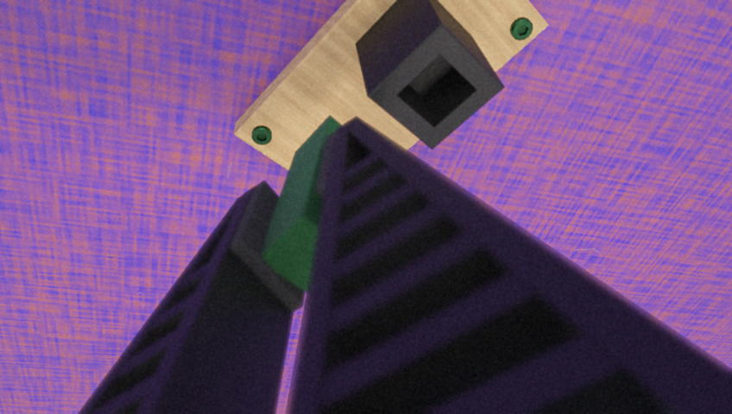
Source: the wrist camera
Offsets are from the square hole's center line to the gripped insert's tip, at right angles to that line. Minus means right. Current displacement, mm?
25 mm
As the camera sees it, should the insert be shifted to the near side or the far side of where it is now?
the near side
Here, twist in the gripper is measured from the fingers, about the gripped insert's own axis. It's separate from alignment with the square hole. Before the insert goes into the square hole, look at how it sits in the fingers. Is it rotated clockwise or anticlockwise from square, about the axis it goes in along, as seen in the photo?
It's rotated anticlockwise from square.
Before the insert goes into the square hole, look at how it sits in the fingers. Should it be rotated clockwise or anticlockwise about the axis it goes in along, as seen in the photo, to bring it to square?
It should be rotated clockwise.
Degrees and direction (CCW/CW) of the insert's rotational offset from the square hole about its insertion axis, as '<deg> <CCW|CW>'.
2.5 CCW
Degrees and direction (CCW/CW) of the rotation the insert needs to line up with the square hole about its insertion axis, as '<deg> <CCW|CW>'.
2.5 CW
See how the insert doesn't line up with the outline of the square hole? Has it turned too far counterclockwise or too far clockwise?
counterclockwise
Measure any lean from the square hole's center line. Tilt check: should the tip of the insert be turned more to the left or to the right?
left
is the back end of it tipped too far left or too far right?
left
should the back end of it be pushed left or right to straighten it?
right
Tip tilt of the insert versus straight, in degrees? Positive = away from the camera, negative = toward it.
+8.7°
